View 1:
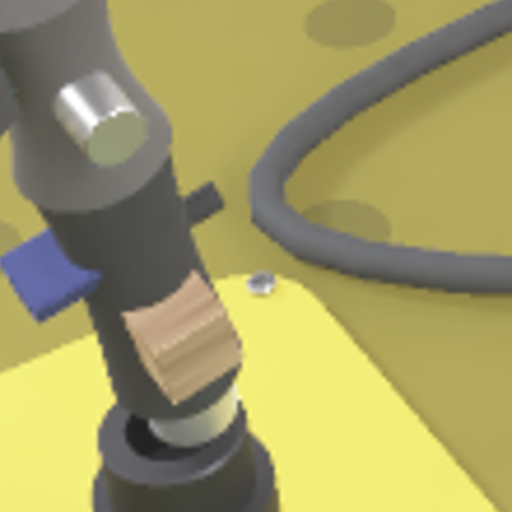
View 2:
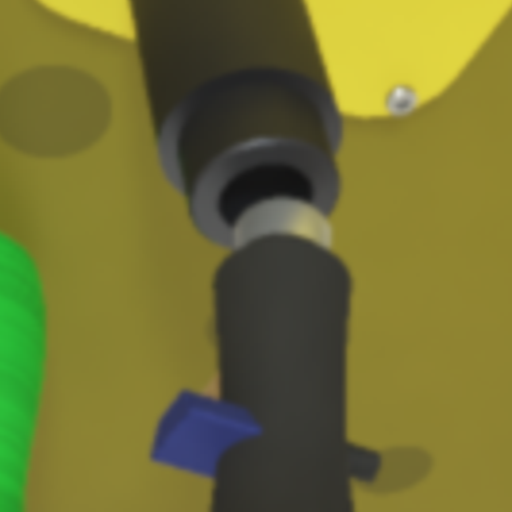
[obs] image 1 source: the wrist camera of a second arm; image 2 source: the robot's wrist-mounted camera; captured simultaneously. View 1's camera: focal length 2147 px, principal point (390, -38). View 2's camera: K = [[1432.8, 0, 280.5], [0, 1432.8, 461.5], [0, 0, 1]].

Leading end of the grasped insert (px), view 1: (193, 408)
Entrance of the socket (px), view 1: (171, 426)
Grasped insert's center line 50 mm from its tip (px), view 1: (66, 86)
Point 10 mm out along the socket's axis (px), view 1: (158, 357)
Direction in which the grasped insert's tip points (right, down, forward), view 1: [0.17, 0.73, 0.67]
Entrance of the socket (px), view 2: (265, 199)
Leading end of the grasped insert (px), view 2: (282, 230)
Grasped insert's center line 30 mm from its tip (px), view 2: (282, 463)
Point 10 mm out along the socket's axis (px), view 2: (283, 269)
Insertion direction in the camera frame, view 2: [-0.18, -0.81, 0.56]
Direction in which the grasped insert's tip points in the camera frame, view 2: [0.00, -0.82, 0.57]
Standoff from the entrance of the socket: 2 mm
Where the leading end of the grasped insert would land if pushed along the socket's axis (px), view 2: (278, 214)
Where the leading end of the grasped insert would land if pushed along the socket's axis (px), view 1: (196, 424)

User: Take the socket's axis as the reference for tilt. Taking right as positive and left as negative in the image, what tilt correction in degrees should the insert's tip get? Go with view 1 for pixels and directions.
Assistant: -7°

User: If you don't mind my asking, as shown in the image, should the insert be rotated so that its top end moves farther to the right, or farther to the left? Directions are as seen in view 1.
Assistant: Its top end should move 7° farther to the right.

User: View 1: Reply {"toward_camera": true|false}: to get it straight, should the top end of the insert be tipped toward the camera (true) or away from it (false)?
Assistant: {"toward_camera": false}

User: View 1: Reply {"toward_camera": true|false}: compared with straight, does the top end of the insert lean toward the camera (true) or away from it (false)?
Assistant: {"toward_camera": true}
